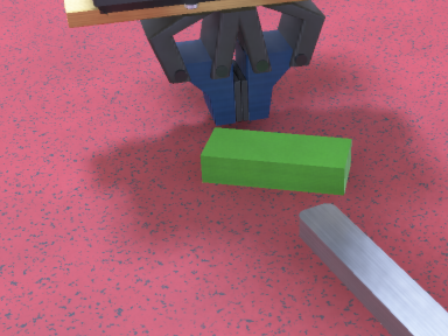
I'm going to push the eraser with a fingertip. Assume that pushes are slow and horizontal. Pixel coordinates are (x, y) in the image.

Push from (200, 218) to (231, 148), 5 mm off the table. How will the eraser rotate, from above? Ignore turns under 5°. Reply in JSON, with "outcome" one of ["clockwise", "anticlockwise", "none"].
{"outcome": "clockwise"}
